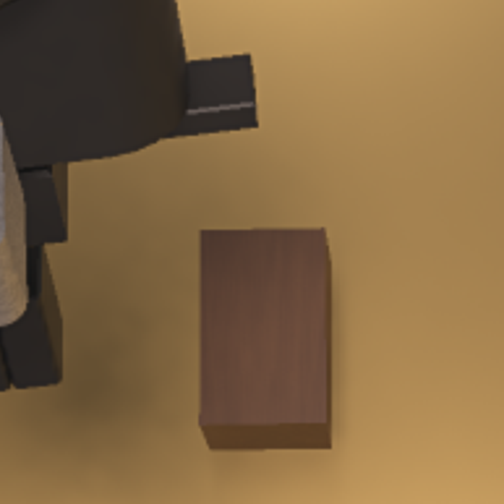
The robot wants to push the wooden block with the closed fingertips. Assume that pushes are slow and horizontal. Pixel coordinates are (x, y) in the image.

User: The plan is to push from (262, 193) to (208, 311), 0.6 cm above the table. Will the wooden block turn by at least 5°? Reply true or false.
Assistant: true
